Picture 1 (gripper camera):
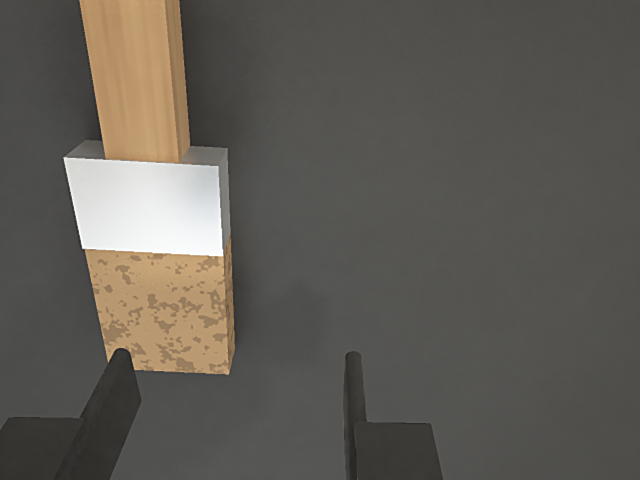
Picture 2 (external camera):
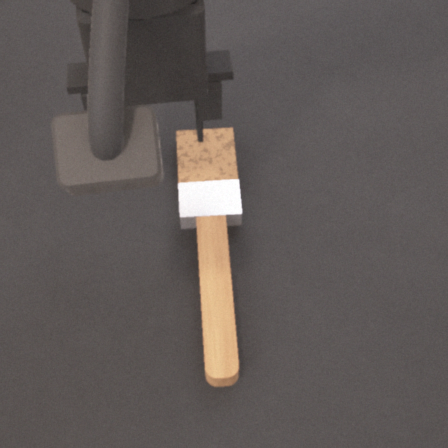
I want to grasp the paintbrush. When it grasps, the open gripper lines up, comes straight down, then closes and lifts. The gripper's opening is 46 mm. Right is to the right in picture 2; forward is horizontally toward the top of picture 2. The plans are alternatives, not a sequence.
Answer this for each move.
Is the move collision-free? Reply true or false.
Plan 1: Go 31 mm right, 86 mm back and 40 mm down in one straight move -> true
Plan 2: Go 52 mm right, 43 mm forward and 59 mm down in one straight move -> false
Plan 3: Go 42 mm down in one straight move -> false
